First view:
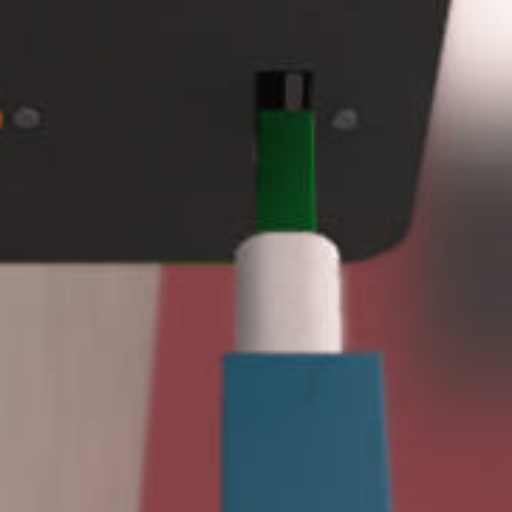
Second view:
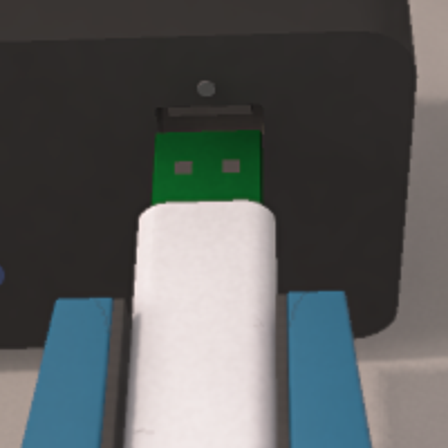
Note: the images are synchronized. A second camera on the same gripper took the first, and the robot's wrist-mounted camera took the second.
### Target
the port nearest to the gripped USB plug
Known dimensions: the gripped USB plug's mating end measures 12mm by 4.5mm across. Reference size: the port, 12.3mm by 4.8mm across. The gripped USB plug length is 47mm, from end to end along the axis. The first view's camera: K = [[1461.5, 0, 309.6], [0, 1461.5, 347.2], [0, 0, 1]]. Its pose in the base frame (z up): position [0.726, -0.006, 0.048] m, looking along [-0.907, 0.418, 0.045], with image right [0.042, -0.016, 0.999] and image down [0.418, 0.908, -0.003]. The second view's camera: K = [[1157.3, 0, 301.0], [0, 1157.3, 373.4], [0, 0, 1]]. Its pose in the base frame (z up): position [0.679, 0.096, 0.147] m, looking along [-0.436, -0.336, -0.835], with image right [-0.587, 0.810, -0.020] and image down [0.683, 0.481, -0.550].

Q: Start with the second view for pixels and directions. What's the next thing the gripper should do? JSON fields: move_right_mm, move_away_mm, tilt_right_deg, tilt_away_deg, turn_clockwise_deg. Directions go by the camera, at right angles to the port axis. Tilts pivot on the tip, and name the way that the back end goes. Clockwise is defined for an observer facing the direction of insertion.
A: {"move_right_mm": 0.0, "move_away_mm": 0.0, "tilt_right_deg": 0, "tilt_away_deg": 0, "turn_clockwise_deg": 0}
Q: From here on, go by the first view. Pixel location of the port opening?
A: (282, 117)
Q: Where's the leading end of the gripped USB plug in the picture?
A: (283, 153)
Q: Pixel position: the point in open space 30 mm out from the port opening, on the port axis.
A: (288, 444)
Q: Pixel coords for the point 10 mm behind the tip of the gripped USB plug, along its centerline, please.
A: (285, 256)
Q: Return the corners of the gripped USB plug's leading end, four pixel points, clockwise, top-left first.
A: (256, 108), (313, 108), (307, 193), (255, 193)
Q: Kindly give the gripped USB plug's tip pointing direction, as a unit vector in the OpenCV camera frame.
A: [-0.02, -0.88, 0.47]
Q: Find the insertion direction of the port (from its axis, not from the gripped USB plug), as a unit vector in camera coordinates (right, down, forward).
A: [-0.02, -0.88, 0.47]
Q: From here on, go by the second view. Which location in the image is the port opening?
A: (210, 121)
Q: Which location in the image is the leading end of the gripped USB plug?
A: (209, 144)
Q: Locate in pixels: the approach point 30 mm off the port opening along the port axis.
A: (204, 332)
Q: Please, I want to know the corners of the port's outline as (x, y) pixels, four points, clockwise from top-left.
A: (154, 107), (262, 104), (264, 134), (159, 137)
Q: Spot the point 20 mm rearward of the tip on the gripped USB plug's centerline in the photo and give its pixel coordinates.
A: (206, 282)
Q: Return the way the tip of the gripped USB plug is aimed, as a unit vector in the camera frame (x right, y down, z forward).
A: [-0.02, -0.84, 0.55]
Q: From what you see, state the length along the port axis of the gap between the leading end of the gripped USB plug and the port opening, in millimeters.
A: 4
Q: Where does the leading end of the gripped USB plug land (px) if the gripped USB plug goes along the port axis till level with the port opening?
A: (210, 121)
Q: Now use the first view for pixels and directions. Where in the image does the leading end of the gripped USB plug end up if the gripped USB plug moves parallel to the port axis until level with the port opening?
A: (282, 117)
